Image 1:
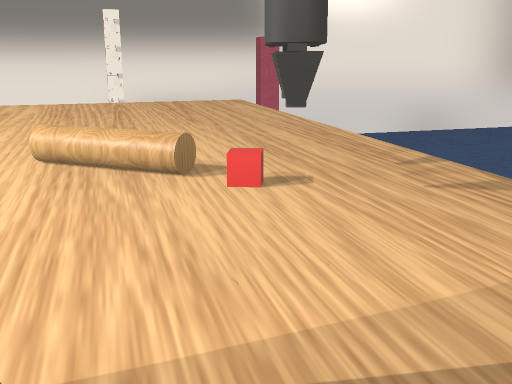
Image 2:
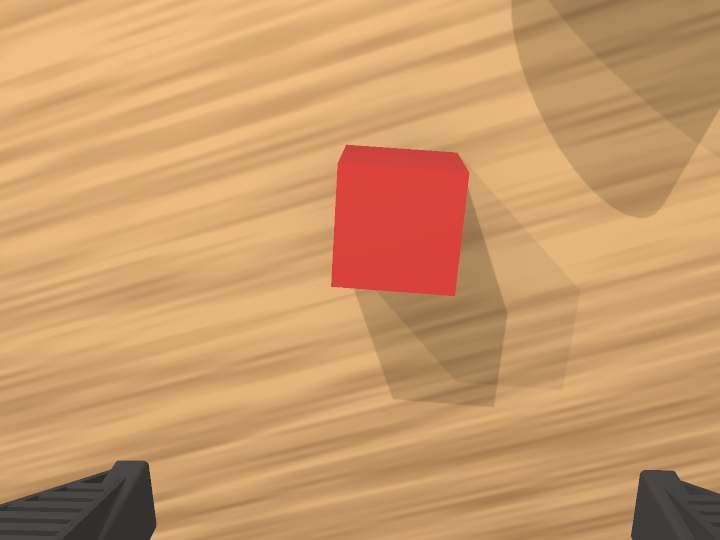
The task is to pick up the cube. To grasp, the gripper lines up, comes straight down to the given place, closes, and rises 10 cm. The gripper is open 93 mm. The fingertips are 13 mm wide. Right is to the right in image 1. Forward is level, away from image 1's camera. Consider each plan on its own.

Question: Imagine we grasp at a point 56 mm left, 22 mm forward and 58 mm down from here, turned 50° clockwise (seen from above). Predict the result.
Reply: It slips out as the fingers close.

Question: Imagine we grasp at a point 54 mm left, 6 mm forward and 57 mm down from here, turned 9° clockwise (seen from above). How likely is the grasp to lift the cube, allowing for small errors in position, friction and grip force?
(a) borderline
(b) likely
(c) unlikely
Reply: b

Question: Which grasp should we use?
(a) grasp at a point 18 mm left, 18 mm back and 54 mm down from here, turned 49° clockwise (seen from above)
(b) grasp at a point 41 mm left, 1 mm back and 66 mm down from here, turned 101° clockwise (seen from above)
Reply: (b)

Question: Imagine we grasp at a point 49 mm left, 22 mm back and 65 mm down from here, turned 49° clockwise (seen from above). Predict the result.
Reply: It slips out as the fingers close.

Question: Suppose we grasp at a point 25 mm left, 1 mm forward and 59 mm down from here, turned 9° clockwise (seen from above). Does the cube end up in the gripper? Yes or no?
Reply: Yes

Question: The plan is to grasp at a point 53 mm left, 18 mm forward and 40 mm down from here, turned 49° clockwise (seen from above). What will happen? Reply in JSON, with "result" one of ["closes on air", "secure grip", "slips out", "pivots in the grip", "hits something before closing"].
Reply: {"result": "closes on air"}

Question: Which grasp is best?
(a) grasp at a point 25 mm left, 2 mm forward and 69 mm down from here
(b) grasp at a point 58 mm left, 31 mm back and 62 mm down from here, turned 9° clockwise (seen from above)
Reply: (a)
